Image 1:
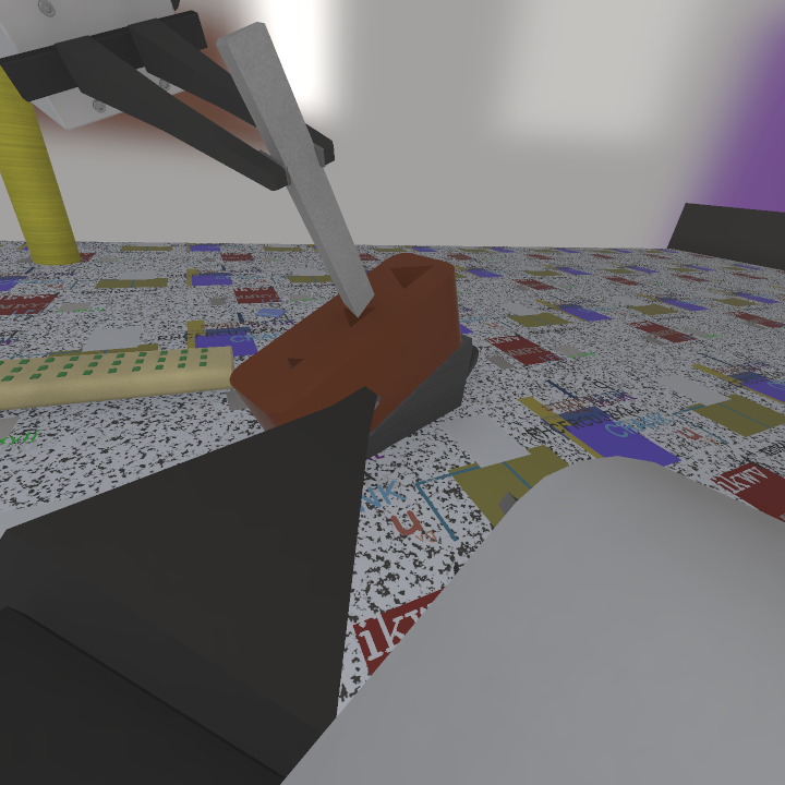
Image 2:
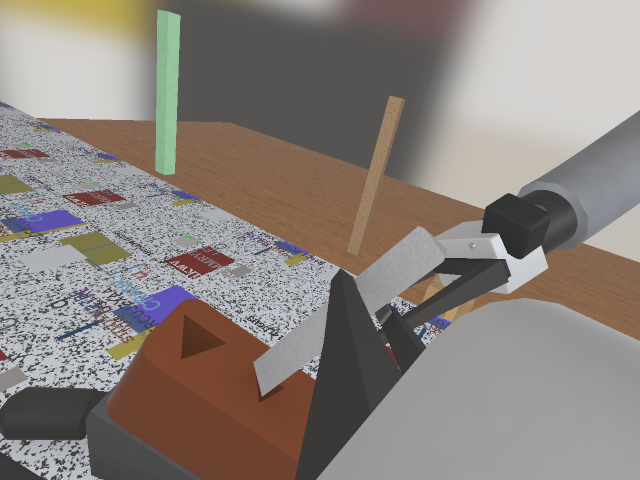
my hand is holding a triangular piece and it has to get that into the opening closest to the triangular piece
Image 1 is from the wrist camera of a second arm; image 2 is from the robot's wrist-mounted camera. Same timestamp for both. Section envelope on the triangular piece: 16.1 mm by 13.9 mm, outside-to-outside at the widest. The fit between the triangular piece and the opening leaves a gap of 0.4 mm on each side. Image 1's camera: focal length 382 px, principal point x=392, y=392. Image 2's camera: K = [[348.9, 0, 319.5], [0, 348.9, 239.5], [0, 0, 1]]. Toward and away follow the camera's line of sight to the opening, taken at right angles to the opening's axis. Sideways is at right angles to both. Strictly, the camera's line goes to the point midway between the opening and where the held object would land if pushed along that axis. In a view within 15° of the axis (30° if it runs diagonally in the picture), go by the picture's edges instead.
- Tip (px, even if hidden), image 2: x=264, y=379
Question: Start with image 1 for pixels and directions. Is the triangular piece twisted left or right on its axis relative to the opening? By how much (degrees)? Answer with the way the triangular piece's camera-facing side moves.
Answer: 13° right
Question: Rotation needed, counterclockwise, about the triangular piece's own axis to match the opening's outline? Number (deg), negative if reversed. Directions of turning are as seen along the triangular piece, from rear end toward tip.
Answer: -13
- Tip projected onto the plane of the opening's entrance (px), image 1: x=360, y=310
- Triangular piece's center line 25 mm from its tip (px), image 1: x=339, y=262
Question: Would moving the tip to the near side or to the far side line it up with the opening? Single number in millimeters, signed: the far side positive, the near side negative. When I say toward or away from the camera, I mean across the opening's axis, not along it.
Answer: -1.7
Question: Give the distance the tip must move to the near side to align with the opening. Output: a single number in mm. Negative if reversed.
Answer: 1.7
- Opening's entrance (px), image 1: x=356, y=314
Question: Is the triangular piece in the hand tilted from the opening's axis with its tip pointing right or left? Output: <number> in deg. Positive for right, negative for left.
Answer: 6
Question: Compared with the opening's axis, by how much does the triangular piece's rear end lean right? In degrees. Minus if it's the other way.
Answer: -6
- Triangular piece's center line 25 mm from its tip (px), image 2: x=298, y=352
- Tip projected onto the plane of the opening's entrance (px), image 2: x=261, y=382
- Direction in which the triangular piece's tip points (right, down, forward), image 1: [0.28, 0.59, 0.76]
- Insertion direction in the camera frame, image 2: [-0.57, 0.71, 0.42]
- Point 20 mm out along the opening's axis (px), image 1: x=344, y=277
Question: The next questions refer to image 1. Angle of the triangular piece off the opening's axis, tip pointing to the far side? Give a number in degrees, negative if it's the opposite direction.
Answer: 4
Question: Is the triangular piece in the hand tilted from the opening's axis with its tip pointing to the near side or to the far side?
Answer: Far side
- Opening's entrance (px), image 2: x=266, y=386
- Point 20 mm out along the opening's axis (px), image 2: x=289, y=362
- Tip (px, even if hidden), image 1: x=359, y=306
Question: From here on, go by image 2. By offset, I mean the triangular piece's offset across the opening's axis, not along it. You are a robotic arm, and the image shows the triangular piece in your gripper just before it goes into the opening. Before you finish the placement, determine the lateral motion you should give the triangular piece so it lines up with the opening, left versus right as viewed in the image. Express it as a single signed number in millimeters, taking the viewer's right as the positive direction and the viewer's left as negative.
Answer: +2.8 mm
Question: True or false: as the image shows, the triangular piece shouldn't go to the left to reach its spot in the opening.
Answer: True
